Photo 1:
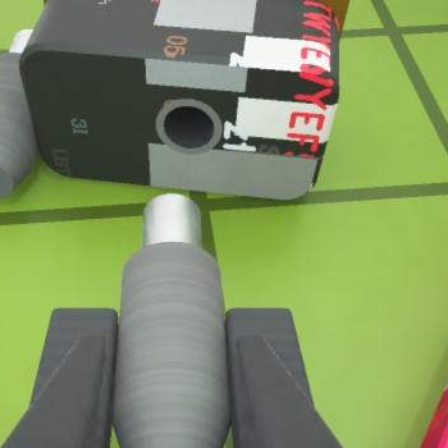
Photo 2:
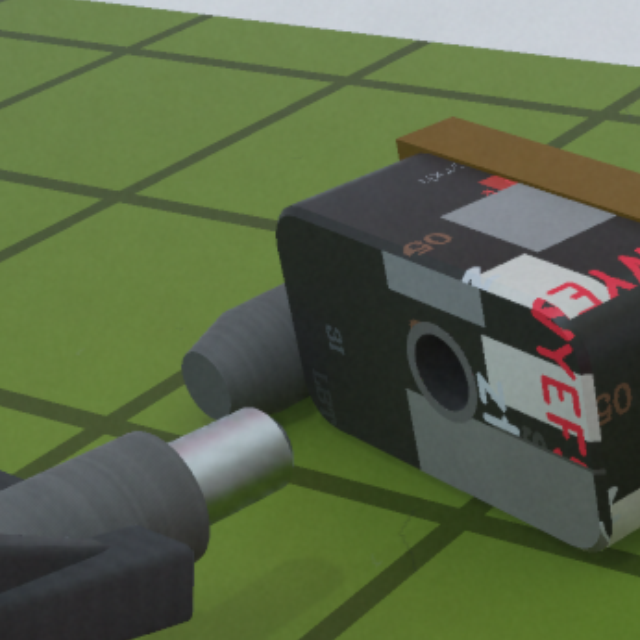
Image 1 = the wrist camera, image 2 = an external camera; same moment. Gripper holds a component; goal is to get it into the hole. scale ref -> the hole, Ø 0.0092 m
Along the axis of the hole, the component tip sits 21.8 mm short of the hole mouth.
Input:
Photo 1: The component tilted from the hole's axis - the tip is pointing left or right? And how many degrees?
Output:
left, 8°
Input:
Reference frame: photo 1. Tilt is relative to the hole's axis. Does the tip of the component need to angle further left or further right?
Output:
Further right
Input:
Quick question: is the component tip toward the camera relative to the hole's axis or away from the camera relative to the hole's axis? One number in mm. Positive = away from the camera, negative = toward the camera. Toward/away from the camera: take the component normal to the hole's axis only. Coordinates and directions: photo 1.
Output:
-2
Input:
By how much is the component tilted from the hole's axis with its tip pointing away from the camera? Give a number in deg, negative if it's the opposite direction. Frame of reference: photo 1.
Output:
7
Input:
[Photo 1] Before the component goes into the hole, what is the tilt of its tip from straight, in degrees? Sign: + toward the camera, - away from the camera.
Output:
-7°
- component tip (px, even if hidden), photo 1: [171, 211]
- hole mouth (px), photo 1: [188, 127]
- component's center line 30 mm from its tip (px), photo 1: [171, 372]
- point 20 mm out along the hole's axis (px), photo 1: [172, 209]
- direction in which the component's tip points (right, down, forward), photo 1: [0.00, -0.79, 0.62]
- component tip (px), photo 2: [271, 444]
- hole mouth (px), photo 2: [441, 372]
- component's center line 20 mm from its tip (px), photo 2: [108, 524]
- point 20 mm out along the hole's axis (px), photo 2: [288, 449]
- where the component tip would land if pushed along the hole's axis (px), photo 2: [440, 360]
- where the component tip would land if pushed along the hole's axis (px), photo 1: [190, 120]
